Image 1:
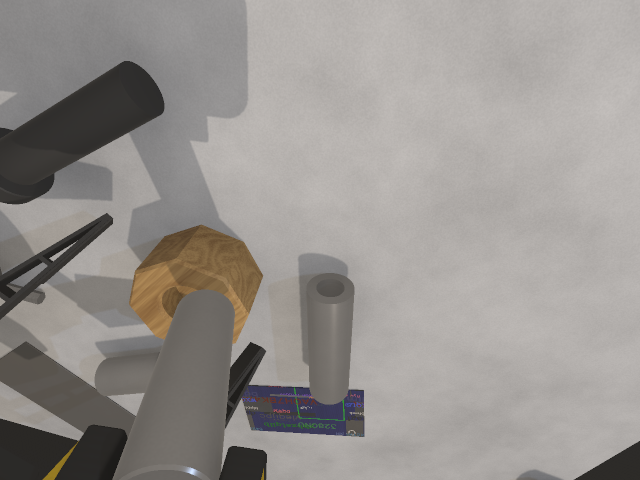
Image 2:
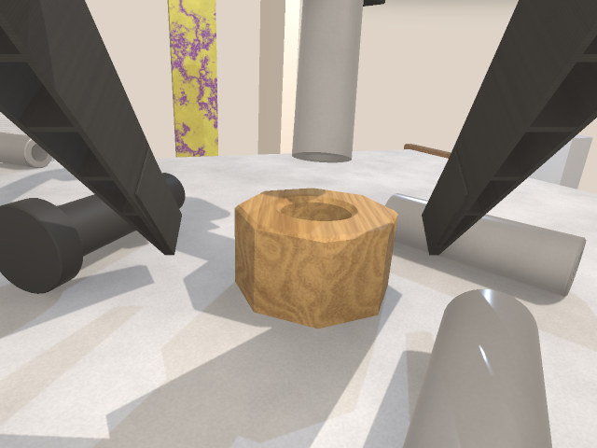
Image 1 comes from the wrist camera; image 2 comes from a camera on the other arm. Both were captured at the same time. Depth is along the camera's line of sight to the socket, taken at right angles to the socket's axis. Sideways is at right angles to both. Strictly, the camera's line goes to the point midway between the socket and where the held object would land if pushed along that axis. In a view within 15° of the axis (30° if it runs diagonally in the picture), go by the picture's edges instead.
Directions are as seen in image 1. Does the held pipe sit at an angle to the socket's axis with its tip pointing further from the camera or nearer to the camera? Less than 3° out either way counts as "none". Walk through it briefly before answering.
If it were straight, the held pipe would be seen about 49° from end-on
It's seen about 32° from end-on
Its tail end leans 49 - 32 = 17° nearer to the camera, so its tip points further from the camera
Answer: Further
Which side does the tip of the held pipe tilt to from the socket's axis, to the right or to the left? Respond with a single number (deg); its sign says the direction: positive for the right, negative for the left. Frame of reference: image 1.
-7
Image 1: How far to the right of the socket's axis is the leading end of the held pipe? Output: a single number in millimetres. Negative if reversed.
8.3
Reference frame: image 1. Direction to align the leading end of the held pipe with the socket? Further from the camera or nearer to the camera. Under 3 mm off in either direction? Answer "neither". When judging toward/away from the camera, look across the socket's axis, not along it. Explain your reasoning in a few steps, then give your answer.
Image 1: tip at x=205, y=314, socket at x=186, y=309
Image 2: tip at x=321, y=157, socket at x=316, y=207
Let g be the gap along the axis, d the offset away from image 1's camera, and s the offset to the right in image 1
s ≈ 8.3 mm
In image 1 it looks -1.5 mm out along the axis: 0.76 g + 0.65 d - 0.02 s = -1.5
In image 2 it looks 19.9 mm out along the axis: 0.96 g - 0.27 d + 0.11 s = 19.9
Solving: g = 14.4 mm, d = -18.9 mm
Answer: Further
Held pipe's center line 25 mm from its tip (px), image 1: x=197, y=352
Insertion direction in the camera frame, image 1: [0.10, -0.54, 0.84]
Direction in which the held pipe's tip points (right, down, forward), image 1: [-0.17, -0.35, 0.92]
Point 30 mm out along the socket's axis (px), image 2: x=322, y=122
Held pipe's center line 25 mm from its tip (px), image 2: x=326, y=95
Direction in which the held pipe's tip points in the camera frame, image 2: [-0.07, 1.00, 0.01]
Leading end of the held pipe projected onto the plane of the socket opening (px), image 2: x=319, y=192
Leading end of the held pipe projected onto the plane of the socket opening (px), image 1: x=217, y=292
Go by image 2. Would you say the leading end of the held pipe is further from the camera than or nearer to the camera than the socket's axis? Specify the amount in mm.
20.8 mm further
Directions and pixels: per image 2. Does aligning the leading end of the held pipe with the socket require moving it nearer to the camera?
Yes
